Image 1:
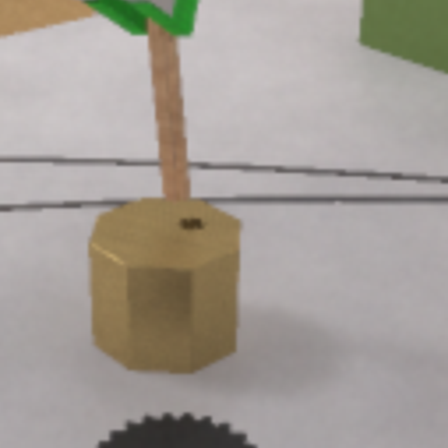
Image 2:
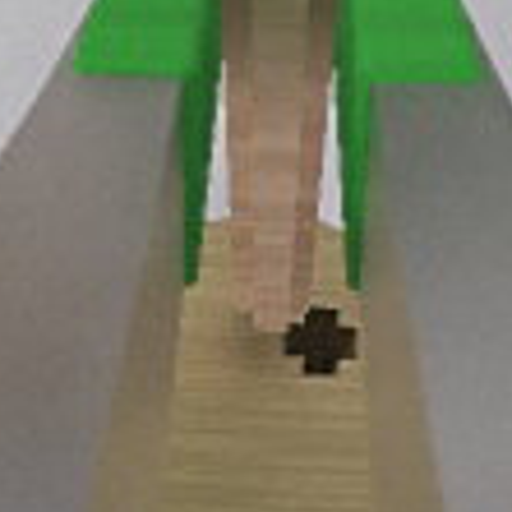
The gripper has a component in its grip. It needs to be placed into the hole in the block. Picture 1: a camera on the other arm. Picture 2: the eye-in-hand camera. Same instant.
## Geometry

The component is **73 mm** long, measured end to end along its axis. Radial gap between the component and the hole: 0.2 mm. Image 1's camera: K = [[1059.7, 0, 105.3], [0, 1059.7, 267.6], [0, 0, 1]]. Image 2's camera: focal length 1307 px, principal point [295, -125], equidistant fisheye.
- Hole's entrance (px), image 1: [191, 224]
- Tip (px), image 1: [177, 196]
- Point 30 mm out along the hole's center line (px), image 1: [192, 130]
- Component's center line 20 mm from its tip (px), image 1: [171, 133]
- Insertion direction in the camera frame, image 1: [0.03, 0.87, 0.50]
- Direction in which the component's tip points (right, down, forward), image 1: [0.11, 0.88, 0.45]
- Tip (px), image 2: [271, 297]
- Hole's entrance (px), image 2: [321, 341]
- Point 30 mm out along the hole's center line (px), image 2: [368, 233]
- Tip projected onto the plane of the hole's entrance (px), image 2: [265, 318]
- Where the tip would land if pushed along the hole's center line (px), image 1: [177, 216]

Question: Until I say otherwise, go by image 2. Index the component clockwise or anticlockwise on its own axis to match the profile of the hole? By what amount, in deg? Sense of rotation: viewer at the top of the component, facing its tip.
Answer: 0 degrees

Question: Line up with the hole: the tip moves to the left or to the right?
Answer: Right

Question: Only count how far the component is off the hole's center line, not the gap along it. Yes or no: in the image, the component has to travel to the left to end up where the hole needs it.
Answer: No

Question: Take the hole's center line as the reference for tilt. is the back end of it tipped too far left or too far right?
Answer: left

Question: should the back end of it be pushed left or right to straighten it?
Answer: right

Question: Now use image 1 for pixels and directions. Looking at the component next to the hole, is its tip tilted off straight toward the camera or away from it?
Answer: Its tip is tilted off toward the camera.

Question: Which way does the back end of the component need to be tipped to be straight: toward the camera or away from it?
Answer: The back end needs to be tipped toward the camera.
